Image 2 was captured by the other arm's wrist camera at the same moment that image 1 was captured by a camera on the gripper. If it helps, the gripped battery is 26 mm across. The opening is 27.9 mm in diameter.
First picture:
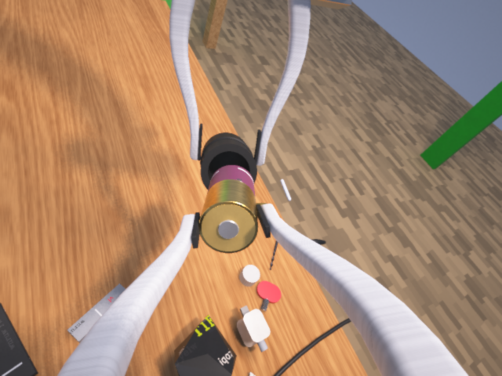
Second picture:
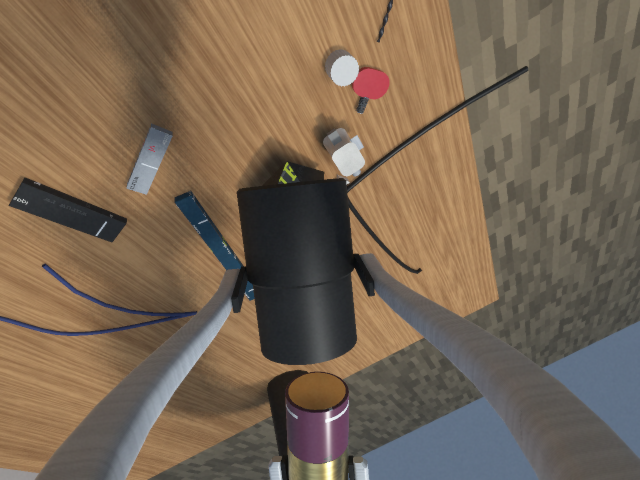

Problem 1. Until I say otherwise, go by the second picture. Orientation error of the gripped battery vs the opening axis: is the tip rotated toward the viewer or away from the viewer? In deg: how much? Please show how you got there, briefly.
Tip at [317, 389]
30 mm back along its center line: [318, 451]
If it were straight, that would be at [324, 456]
The difference has a component of 5.9 px away from the viewer
At about 1.68 px/mm, that's 5.9 / 1.68 = 3.5 mm
Its rear end leans asin(3.5 / 30) = 7° that way, so its tip points toward the viewer
Final answer: Toward, 7°

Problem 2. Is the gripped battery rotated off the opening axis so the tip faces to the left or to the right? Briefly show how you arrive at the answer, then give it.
Tip at [317, 389]
30 mm back along its center line: [318, 451]
If it were straight, that would be at [324, 456]
The difference has a component of 5.6 px to the left
At about 2.37 px/mm, that's 5.6 / 2.37 = 2.4 mm
Its rear end leans asin(2.4 / 30) = 5° that way, so its tip points to the right
Final answer: Right

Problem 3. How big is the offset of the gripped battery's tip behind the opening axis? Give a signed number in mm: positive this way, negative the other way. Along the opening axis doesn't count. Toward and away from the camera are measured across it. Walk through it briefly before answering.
The second picture: tip at [317, 389], opening at [309, 341]
The first picture: tip at [232, 185], opening at [229, 172]
Let g be the gap along the axis, d the offset away from the second picture's camera, and s the offset to the right in the second picture
s ≈ 1.0 mm
In the second picture it looks 19.1 mm out along the axis: 0.92 g - 0.4 d = 19.1
In the first picture it looks 8.3 mm out along the axis: 0.23 g + 0.93 d + 0.28 s = 8.3
Solving: g = 22.1 mm, d = 3.2 mm
Final answer: 3.2
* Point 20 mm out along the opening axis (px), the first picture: [230, 179]
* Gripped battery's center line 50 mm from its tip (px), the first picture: [228, 228]
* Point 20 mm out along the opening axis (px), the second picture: [314, 389]
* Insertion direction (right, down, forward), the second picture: [-0.10, -0.99, -0.12]
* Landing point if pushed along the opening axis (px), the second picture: [311, 338]
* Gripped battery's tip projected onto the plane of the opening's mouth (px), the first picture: [230, 176]
